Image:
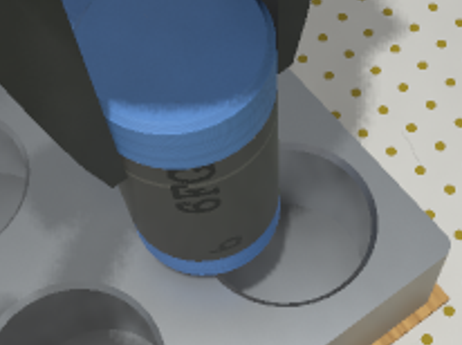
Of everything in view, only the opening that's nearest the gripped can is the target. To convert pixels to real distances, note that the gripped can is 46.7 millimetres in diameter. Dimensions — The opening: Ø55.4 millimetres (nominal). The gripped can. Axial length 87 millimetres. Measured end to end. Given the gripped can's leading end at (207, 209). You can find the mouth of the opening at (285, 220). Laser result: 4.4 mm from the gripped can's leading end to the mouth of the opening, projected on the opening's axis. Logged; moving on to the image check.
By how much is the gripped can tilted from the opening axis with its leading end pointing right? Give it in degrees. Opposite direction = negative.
0
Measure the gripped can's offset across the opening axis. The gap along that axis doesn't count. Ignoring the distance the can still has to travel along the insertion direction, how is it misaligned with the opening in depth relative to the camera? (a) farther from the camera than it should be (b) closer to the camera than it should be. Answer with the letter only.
a
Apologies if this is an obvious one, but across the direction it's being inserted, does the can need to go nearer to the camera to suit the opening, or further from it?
nearer
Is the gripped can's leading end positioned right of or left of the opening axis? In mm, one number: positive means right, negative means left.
-24.6
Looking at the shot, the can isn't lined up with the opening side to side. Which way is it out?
Left
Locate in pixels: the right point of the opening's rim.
(370, 209)
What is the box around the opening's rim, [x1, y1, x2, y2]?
[200, 147, 371, 300]
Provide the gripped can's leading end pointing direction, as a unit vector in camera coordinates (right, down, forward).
[0.03, 0.38, 0.92]
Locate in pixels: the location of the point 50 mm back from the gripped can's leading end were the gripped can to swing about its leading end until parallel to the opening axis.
(188, 124)
